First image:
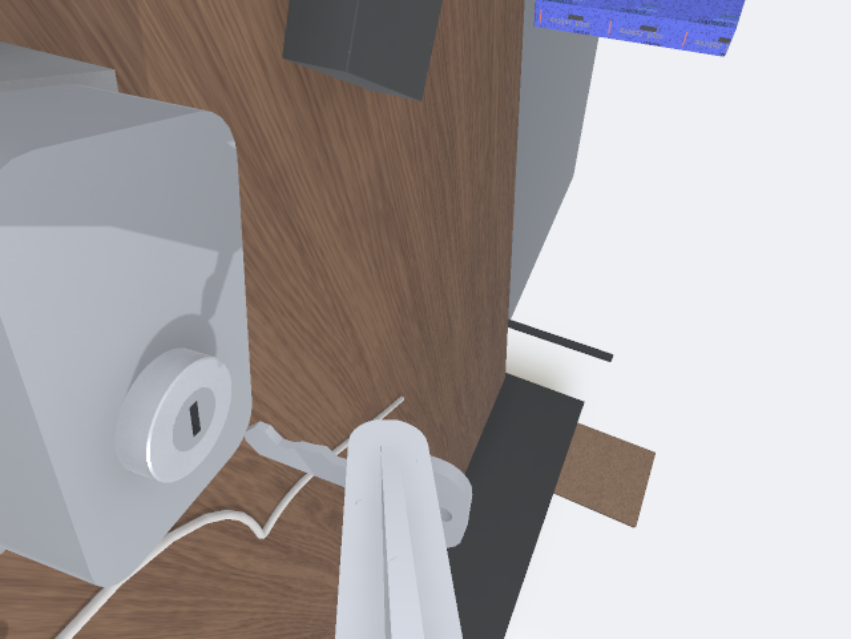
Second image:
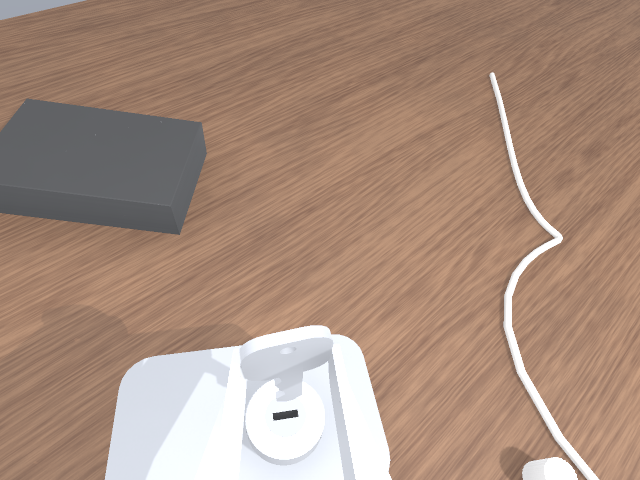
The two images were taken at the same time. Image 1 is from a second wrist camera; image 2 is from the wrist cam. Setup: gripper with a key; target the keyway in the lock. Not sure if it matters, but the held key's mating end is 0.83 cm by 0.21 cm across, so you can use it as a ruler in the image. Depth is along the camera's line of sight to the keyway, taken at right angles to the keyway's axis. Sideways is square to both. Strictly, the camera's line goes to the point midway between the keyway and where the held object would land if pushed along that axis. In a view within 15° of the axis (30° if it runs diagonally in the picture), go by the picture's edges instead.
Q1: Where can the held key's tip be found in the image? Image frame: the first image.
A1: (247, 433)
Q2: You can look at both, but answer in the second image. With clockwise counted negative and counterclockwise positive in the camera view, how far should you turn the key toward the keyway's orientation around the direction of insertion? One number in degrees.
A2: -4°
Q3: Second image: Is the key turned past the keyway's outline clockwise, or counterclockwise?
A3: counterclockwise
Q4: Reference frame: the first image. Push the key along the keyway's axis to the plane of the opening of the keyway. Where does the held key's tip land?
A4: (199, 418)
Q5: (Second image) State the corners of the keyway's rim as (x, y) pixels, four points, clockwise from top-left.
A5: (272, 413), (297, 409), (298, 416), (273, 420)
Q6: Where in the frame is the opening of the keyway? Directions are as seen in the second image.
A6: (285, 415)
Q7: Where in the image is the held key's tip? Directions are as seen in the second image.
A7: (288, 397)
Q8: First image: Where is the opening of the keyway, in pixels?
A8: (195, 419)
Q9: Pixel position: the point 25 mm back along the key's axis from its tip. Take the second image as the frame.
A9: (287, 372)
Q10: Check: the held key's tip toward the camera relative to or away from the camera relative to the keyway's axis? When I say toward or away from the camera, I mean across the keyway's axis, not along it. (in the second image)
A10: Away
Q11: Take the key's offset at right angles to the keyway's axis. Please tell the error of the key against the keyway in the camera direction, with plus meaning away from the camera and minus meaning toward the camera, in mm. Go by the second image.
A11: +1.6 mm
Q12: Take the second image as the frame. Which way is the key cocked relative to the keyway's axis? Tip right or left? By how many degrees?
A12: Right, 2°
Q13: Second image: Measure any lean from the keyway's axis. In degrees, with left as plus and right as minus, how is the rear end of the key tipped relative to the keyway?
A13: +2°
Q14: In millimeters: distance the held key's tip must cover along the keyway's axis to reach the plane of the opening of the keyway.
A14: 11.8 mm
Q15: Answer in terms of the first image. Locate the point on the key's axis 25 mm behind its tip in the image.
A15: (350, 472)
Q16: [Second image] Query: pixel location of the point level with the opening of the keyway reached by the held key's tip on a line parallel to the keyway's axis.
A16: (287, 410)
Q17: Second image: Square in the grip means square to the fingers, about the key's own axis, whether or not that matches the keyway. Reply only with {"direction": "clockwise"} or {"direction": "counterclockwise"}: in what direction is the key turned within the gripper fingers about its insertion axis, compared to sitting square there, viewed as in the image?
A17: {"direction": "counterclockwise"}
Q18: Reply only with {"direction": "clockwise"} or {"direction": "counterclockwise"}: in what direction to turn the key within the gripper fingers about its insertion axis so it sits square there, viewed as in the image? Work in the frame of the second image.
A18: {"direction": "clockwise"}
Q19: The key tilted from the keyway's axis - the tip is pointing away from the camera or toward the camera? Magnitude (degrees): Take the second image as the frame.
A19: Away, 6°
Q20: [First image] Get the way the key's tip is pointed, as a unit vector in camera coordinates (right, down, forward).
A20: [-0.93, -0.25, 0.28]
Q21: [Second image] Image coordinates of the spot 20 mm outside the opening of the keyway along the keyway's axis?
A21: (287, 392)
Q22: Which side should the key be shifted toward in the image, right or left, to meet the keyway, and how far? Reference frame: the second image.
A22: Left, 0.6 mm
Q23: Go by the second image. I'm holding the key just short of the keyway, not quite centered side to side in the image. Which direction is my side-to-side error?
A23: Rightward.
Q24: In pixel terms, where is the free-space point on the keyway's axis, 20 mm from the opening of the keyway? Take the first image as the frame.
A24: (278, 446)
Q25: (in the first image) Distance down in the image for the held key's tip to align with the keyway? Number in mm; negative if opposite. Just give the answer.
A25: 0.5
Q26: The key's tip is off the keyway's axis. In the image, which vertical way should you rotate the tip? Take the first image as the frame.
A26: Down
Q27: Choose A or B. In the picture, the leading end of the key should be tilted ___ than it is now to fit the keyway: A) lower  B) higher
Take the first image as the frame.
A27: A
